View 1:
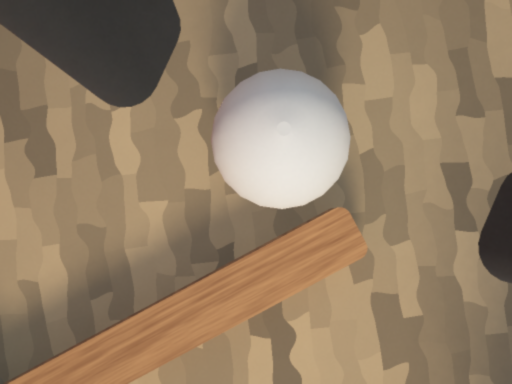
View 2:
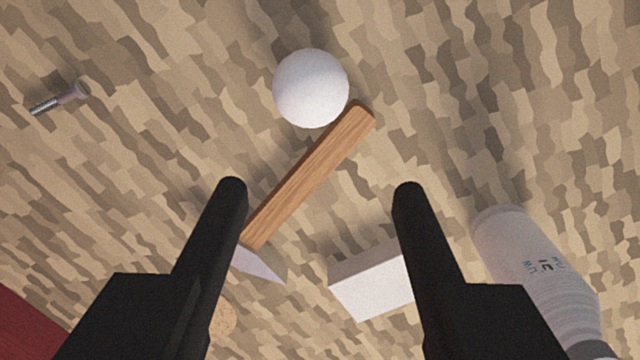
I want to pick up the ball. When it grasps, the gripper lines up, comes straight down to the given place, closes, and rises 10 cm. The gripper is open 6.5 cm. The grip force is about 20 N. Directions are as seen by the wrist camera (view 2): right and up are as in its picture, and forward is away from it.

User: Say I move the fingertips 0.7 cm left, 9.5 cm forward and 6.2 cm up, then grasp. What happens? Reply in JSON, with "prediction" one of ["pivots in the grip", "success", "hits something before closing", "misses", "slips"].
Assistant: {"prediction": "slips"}

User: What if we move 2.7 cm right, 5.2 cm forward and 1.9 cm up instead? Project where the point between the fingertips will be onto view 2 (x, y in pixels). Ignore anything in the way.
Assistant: (365, 162)

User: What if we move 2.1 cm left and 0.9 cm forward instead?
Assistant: (276, 197)

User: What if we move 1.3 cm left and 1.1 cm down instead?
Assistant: (291, 222)

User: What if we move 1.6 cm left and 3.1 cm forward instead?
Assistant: (290, 195)
